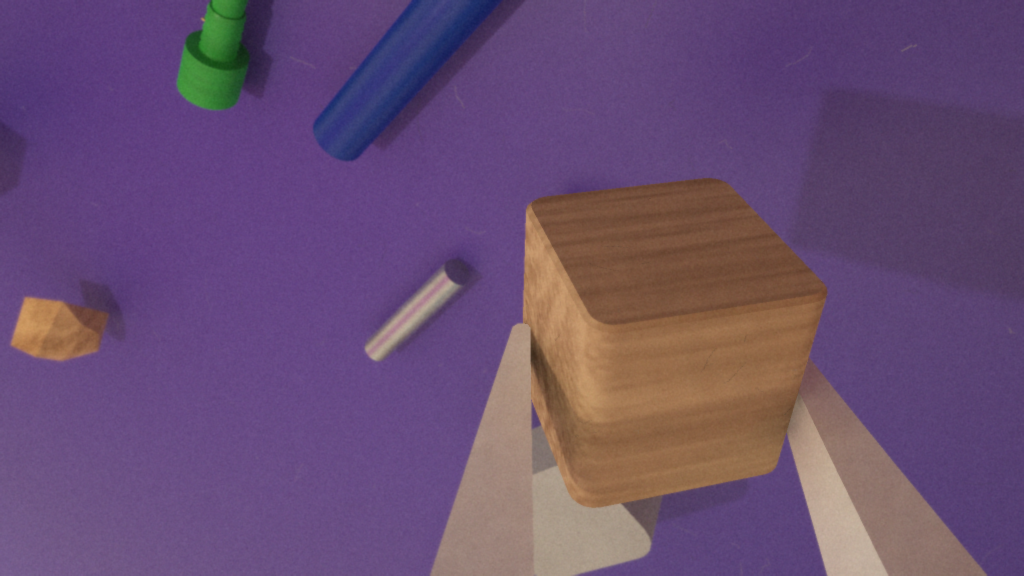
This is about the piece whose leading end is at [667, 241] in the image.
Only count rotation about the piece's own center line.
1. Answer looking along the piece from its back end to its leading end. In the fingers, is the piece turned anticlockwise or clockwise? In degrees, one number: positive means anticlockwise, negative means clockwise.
-15
